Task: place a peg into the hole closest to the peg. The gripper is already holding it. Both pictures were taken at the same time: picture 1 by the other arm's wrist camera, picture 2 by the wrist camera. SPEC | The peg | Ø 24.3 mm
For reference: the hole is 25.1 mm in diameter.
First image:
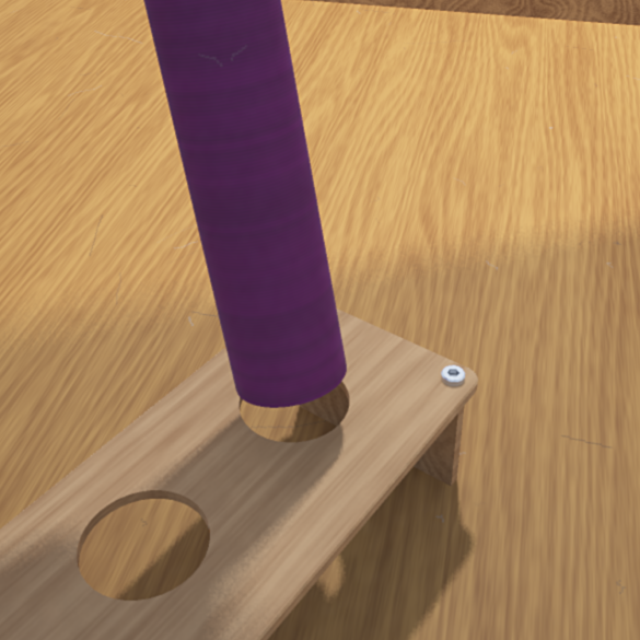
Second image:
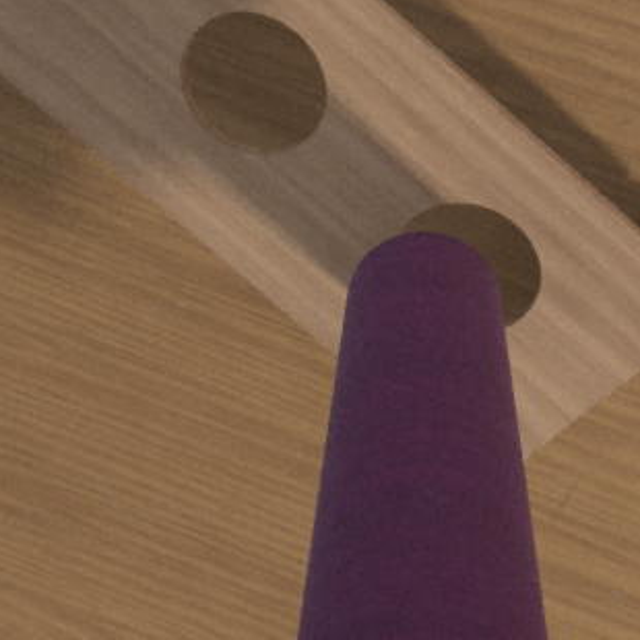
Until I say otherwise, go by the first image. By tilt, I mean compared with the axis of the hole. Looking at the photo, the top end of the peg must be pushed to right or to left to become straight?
right

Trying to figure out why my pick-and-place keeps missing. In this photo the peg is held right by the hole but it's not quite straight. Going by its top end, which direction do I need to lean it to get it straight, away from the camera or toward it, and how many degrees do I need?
Toward the camera, 13°

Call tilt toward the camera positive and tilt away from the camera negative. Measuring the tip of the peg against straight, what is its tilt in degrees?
+13°

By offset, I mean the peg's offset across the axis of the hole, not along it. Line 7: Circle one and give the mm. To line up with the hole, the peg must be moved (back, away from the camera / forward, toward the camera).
Back, away from the camera, 5 mm
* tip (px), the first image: (291, 375)
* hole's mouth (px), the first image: (294, 400)
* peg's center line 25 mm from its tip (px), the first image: (269, 271)
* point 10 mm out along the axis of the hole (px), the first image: (293, 368)
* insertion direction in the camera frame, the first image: [-0.01, 0.82, 0.57]
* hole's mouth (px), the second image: (466, 269)
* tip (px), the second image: (423, 302)
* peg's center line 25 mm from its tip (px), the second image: (423, 378)
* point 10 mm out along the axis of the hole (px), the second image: (454, 301)
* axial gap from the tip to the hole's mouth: 12 mm
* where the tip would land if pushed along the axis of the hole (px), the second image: (439, 264)
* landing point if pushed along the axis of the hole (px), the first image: (293, 415)

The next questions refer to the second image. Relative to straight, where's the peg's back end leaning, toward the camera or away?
It's leaning toward the camera.

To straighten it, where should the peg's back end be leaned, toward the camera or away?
It should be leaned away from the camera.

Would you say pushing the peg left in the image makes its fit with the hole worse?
Yes

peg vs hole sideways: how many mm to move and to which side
4 mm, right
